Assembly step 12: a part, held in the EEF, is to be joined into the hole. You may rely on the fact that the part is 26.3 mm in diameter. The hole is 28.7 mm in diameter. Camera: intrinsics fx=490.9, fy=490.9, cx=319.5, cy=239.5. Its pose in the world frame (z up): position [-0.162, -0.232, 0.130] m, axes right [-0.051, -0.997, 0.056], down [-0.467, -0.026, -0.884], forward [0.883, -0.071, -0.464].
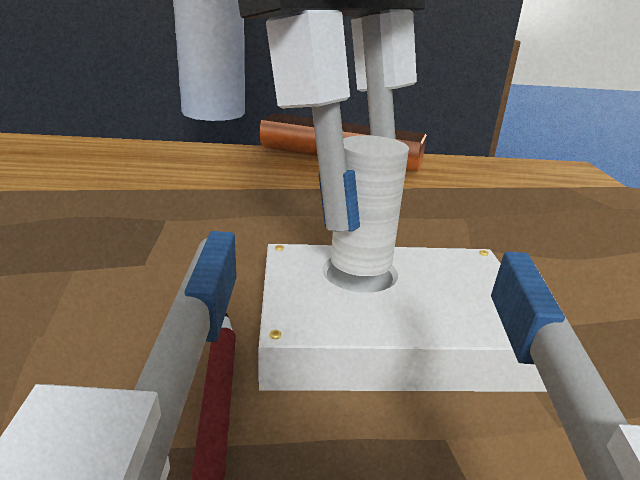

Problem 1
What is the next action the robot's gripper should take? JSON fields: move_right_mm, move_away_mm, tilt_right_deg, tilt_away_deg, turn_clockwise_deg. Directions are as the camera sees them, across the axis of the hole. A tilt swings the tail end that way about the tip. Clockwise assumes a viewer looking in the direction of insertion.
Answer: {"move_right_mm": 0.0, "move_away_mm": 0.0, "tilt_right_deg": 0, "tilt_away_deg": 0, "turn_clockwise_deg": 0}
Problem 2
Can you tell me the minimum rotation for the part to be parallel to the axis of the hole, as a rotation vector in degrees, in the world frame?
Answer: [0, 0, 0]
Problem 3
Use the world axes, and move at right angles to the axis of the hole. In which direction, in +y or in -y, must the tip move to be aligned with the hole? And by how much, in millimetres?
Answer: 0.0 mm
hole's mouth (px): (360, 271)
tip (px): (361, 259)
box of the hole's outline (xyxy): [327, 255, 393, 289]
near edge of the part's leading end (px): (359, 275)
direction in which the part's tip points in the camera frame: [-0.06, 0.88, 0.46]
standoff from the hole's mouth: 5.7 mm
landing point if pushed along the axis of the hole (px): (360, 271)
